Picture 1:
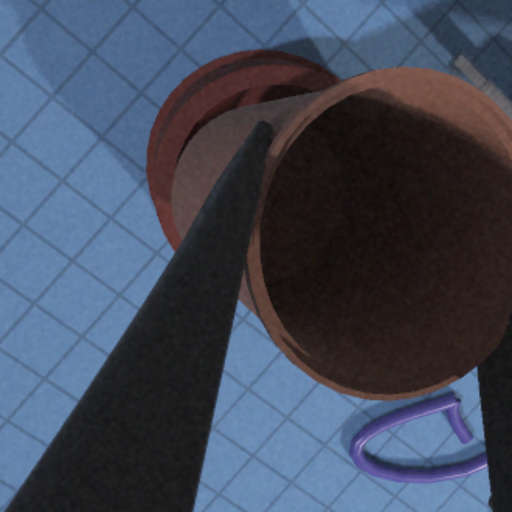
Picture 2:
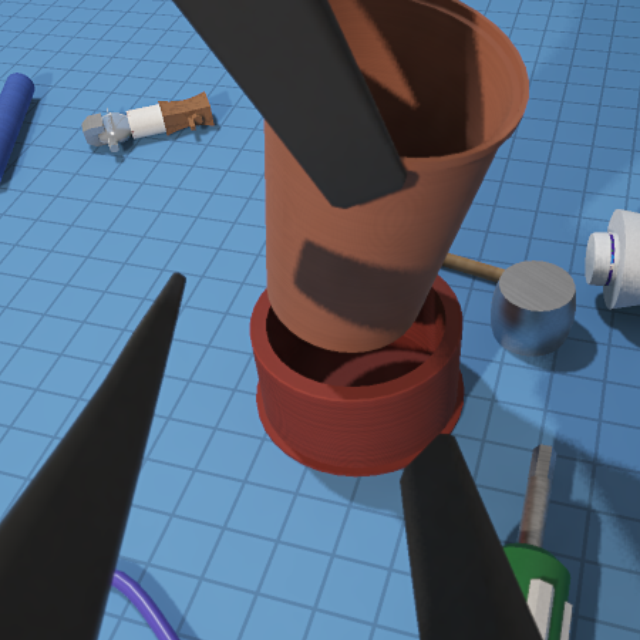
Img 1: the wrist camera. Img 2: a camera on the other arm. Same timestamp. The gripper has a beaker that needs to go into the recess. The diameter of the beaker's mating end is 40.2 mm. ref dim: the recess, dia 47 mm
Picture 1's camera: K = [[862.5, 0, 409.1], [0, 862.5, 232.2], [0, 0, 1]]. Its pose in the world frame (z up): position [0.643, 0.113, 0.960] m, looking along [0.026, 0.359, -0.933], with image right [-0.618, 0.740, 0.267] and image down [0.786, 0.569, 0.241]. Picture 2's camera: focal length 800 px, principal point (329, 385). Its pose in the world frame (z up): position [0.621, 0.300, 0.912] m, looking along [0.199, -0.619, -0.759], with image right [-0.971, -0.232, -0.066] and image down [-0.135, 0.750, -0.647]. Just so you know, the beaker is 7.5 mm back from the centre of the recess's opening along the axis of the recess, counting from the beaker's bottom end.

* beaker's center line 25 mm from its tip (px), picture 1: (305, 208)
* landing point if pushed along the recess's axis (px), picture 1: (259, 190)
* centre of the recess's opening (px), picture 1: (279, 187)

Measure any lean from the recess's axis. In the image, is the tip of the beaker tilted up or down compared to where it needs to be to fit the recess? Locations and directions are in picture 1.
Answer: down

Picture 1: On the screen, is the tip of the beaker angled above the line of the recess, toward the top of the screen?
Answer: No

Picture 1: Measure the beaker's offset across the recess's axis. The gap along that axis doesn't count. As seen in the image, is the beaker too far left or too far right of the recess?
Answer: Too far left

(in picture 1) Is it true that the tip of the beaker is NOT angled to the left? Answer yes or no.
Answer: no
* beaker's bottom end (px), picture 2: (344, 287)
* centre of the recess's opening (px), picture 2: (355, 318)
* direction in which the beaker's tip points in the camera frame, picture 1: [-0.48, -0.13, 0.87]
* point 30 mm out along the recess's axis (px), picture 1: (298, 216)
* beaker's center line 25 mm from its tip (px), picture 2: (359, 220)

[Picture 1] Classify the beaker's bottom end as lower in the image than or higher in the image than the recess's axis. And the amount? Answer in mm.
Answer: 0.4 mm lower
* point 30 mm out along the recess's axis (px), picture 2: (350, 226)
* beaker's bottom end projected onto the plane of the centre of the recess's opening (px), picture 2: (346, 308)
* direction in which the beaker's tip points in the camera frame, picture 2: [-0.12, 0.51, 0.85]
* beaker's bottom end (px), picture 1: (262, 196)

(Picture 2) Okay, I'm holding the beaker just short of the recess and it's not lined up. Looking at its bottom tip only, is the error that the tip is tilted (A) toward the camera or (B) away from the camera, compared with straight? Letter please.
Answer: B

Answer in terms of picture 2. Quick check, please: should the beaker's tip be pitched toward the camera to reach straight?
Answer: Yes
